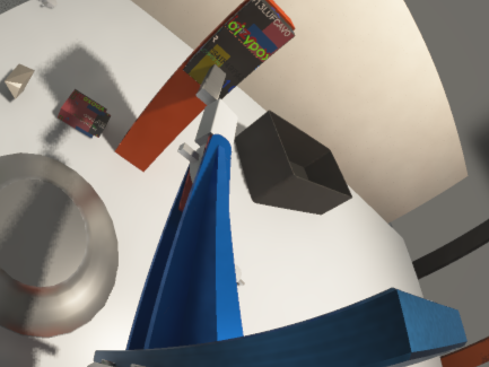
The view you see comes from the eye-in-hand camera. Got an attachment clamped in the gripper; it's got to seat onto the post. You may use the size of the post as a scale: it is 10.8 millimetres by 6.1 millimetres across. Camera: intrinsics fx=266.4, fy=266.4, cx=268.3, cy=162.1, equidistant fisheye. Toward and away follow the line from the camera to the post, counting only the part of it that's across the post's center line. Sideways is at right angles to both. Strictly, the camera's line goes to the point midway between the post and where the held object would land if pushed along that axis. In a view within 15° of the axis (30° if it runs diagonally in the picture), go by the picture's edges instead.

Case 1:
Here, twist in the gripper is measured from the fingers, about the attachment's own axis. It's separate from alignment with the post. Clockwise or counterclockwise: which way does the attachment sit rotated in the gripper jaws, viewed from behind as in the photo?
Clockwise
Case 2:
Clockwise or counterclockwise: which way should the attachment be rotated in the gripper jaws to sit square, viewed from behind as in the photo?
Counterclockwise
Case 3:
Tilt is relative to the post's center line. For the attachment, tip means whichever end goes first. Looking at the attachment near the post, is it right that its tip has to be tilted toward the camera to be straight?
No
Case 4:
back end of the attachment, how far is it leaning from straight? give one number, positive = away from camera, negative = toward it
+9.5°
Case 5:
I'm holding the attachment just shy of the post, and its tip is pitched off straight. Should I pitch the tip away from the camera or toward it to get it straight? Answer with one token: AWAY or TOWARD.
AWAY
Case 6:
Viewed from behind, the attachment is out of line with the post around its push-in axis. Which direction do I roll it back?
Counterclockwise
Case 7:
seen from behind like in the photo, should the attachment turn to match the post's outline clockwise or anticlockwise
anticlockwise
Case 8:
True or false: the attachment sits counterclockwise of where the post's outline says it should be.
False.
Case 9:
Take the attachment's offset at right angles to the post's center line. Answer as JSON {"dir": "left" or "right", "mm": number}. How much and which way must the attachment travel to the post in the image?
{"dir": "left", "mm": 9.8}
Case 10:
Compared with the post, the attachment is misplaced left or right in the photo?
Right
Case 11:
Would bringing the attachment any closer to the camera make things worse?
No
